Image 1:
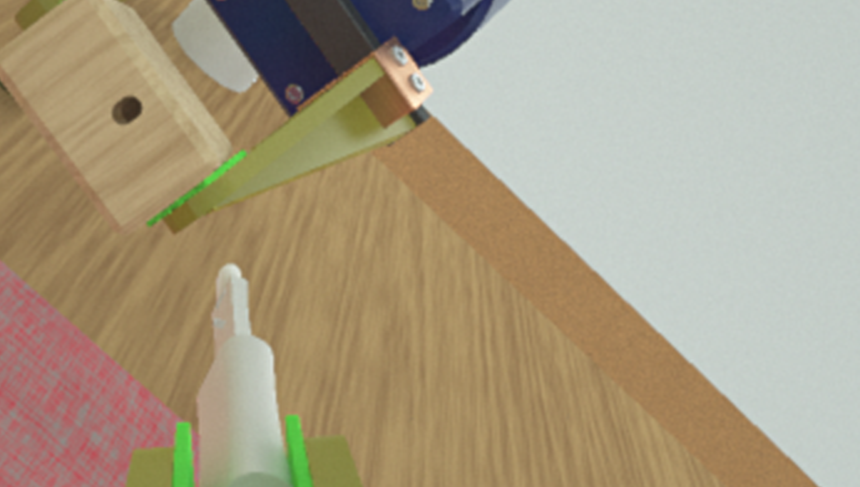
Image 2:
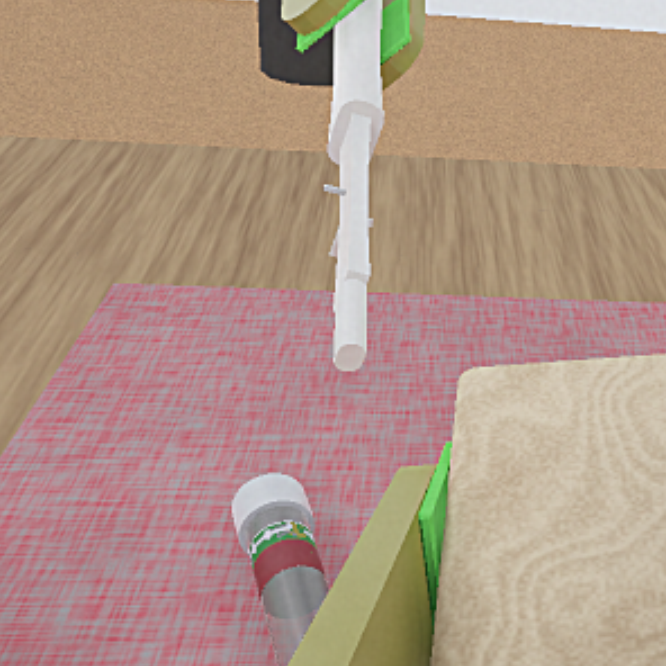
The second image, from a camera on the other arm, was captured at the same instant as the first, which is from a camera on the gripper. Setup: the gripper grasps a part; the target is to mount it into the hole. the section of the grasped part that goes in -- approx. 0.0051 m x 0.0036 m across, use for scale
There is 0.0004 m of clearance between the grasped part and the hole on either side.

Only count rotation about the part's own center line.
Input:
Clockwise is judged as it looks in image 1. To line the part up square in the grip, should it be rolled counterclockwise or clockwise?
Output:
counterclockwise

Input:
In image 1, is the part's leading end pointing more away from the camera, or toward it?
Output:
away
